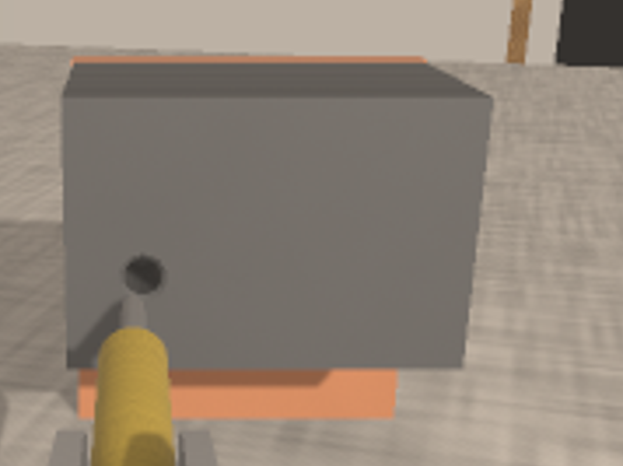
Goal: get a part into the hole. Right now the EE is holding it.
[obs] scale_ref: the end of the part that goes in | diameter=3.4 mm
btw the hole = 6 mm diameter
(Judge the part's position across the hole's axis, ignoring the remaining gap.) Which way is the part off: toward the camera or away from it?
Away from the camera, 3 mm.
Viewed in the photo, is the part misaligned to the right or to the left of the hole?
Left
